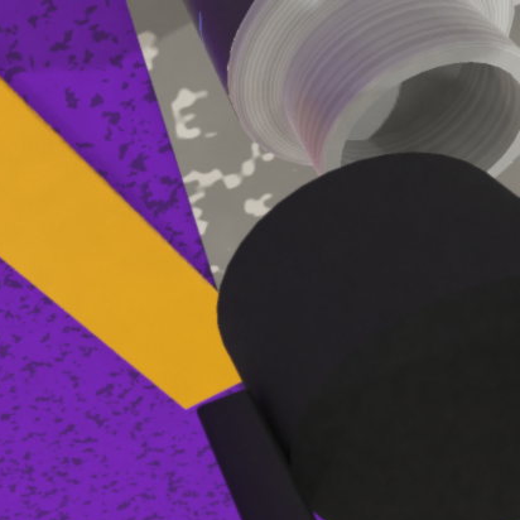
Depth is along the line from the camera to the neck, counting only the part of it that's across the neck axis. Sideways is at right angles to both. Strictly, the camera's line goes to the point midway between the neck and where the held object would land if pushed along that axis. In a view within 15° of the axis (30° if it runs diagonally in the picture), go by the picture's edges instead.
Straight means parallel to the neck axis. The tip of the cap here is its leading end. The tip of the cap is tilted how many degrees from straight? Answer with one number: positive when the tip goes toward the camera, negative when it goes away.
-7°

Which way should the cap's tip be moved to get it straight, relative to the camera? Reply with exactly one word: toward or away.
toward

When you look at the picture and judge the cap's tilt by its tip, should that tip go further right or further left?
The tip should go further right.

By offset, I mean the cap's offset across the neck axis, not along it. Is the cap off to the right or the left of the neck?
It's off to the left.

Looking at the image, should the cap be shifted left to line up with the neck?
No

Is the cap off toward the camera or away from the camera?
toward the camera
